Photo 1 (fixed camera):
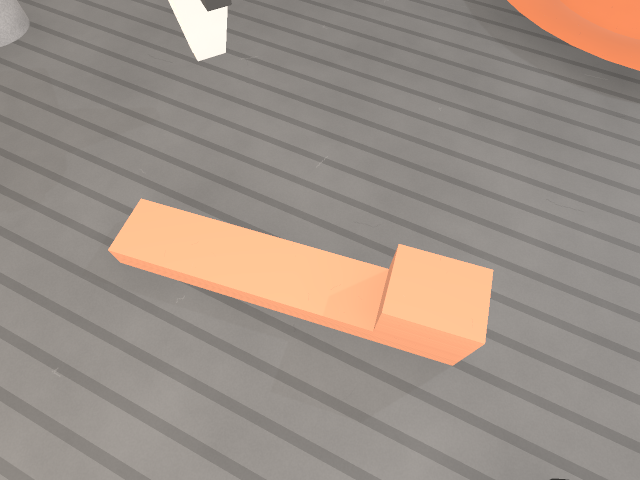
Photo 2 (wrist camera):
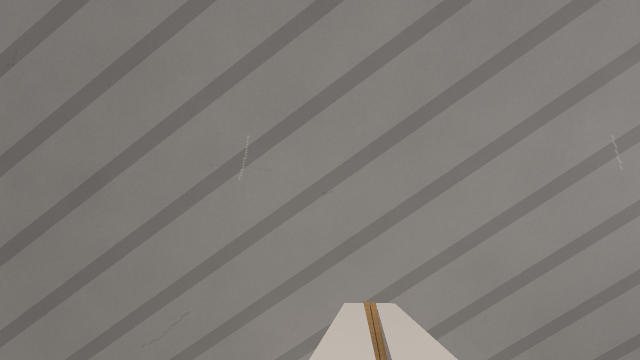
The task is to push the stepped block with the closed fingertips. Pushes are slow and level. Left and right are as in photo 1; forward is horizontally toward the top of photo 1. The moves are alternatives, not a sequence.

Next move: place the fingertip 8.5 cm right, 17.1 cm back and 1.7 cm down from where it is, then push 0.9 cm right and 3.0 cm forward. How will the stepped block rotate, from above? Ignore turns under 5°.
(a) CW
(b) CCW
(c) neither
b

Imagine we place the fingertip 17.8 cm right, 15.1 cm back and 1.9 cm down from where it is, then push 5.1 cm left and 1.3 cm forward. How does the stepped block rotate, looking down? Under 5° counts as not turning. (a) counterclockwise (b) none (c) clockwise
b

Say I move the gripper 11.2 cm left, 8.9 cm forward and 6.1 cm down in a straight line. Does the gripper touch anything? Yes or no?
Yes

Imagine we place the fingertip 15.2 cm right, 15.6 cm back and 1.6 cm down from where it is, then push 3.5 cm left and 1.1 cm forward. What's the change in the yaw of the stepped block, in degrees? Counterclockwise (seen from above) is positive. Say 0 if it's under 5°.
0

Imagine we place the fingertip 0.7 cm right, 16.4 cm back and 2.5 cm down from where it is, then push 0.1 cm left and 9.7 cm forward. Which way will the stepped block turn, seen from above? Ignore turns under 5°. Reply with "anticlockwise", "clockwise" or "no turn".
clockwise

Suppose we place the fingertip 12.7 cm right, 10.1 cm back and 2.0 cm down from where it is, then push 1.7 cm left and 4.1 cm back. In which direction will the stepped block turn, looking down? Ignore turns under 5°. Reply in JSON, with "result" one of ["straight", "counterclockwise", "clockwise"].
{"result": "clockwise"}

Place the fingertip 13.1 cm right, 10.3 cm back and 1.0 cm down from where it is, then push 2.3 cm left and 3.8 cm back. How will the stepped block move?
It slides, and turns clockwise by about 15° (seen from above).

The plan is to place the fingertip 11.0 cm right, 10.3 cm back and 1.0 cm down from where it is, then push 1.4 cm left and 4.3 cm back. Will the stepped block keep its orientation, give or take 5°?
No

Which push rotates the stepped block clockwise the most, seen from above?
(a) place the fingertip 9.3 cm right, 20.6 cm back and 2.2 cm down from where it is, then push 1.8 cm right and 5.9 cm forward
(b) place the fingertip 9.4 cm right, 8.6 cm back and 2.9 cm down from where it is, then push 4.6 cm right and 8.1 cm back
(b)

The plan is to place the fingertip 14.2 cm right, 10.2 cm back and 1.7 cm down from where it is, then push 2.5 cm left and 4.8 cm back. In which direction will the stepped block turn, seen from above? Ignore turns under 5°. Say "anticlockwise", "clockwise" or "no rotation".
clockwise
